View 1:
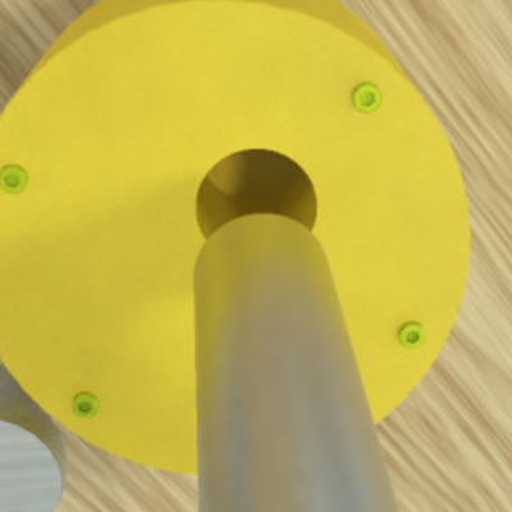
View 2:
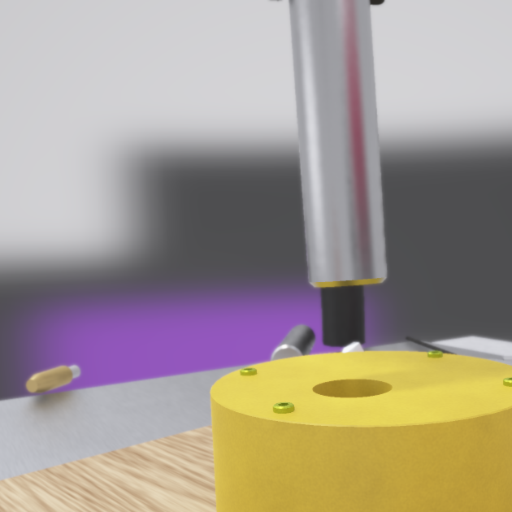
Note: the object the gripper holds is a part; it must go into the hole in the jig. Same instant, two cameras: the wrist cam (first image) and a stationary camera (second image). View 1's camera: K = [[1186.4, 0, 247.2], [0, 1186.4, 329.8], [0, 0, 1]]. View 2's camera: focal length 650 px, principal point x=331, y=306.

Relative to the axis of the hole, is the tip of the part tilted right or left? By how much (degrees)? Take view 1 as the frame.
left, 2 deg

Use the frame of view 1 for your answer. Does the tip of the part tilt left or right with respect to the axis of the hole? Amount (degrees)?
left, 2 deg

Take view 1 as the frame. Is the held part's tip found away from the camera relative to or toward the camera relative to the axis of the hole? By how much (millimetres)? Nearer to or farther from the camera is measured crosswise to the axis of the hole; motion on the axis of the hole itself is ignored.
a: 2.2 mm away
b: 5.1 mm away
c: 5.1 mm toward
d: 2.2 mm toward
a

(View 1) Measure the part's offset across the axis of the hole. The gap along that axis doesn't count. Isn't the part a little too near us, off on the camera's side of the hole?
No

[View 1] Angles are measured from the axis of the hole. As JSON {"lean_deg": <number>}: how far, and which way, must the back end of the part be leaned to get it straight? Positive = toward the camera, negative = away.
{"lean_deg": 3}

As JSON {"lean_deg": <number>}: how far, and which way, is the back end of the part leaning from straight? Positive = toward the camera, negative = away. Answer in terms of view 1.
{"lean_deg": -3}
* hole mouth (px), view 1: x=256, y=208
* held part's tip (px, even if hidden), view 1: x=261, y=274
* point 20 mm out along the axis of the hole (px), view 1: x=258, y=240
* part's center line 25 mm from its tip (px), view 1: x=270, y=336
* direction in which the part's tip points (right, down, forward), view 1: [-0.05, -0.44, 0.90]
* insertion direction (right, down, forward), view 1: [-0.02, -0.40, 0.92]
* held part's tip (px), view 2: x=348, y=284
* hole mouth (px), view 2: x=352, y=387
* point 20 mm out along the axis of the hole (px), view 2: x=350, y=323
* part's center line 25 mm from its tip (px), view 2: x=342, y=202
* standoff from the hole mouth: 31.7 mm
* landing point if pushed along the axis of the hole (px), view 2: x=351, y=386
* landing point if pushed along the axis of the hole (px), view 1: x=256, y=218
